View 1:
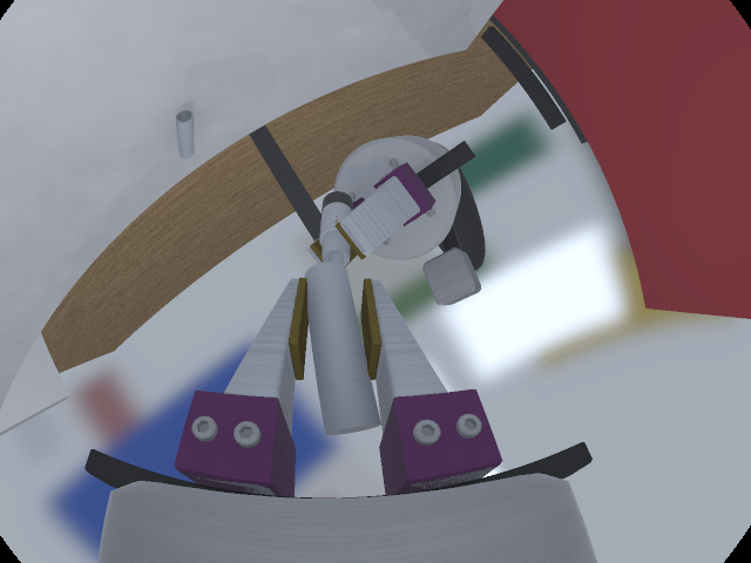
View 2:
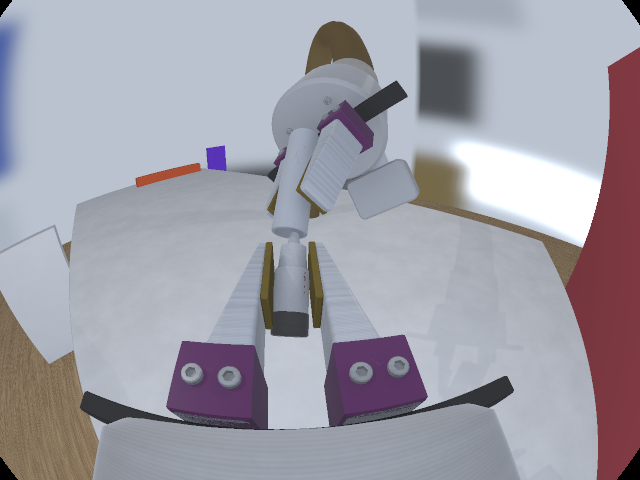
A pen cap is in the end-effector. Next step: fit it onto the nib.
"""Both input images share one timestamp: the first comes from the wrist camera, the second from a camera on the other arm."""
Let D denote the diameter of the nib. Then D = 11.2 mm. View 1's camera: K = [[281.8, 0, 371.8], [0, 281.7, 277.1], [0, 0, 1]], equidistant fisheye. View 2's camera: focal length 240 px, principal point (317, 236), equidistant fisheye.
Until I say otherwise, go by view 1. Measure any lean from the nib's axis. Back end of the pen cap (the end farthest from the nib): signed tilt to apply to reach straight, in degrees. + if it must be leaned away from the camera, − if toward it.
-2°
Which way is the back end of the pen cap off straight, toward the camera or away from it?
Away from the camera, by 2°.
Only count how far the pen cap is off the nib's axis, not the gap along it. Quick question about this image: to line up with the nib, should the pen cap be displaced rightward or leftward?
It should be displaced rightward.
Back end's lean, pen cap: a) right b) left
a
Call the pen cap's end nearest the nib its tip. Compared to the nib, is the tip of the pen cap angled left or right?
Left.
